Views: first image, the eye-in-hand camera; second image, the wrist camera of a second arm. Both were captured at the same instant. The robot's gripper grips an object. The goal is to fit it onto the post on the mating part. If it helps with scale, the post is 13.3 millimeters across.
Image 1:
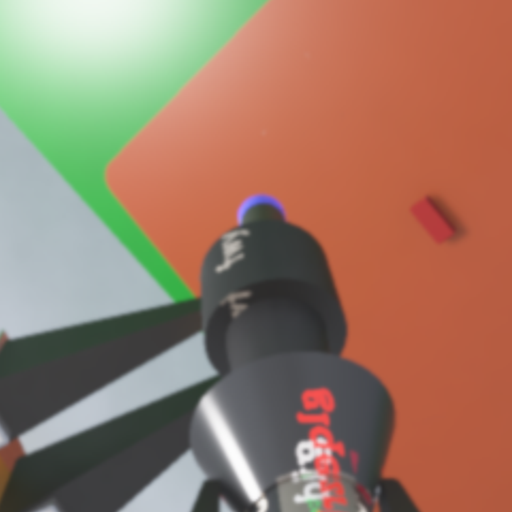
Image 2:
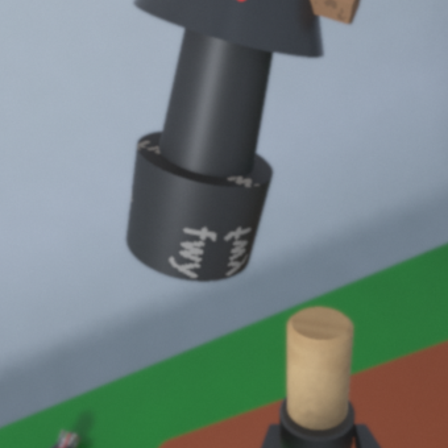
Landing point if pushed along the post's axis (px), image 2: [195, 302]
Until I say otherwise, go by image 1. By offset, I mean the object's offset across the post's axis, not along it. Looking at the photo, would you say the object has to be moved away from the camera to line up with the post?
Yes
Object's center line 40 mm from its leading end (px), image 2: [230, 37]
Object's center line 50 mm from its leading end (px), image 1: [302, 477]
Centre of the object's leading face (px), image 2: [189, 246]
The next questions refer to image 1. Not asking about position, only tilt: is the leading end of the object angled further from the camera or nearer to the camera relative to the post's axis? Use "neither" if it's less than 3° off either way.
Nearer
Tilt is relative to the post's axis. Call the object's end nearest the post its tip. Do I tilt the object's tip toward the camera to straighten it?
No.
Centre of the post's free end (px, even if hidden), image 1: [283, 370]
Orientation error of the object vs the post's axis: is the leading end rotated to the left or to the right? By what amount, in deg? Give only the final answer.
Left, 2.0°
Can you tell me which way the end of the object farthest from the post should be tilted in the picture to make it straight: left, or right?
Left
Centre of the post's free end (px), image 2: [320, 322]
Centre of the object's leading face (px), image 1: [264, 274]
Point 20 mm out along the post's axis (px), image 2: [323, 231]
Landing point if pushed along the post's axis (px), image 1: [261, 253]
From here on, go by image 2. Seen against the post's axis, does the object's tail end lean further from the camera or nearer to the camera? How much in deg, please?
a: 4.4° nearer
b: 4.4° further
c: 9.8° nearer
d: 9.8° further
a
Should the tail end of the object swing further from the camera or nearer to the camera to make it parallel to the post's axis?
Further
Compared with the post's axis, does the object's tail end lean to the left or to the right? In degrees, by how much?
Right, 15.1°
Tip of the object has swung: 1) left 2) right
1
